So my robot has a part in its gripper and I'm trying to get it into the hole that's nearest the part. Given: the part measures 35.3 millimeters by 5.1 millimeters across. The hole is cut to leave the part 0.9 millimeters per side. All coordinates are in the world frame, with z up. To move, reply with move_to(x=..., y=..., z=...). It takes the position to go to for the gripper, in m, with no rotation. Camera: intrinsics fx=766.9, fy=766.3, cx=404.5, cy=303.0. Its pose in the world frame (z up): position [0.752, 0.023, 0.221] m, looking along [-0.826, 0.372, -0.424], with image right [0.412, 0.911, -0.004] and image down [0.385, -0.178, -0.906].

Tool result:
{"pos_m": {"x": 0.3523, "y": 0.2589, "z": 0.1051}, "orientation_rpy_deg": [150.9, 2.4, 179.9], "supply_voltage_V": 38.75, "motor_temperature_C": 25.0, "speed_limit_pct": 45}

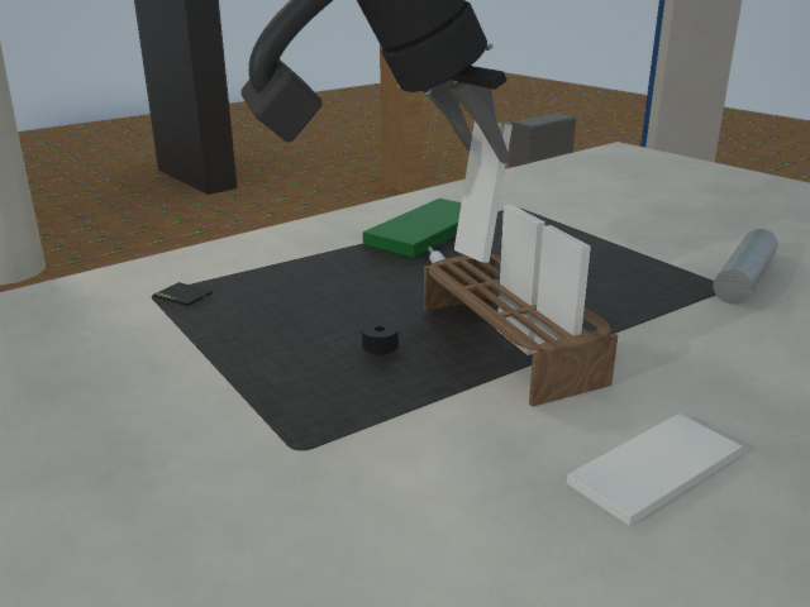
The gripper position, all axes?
{"x": 0.3523, "y": 0.2589, "z": 0.1051}
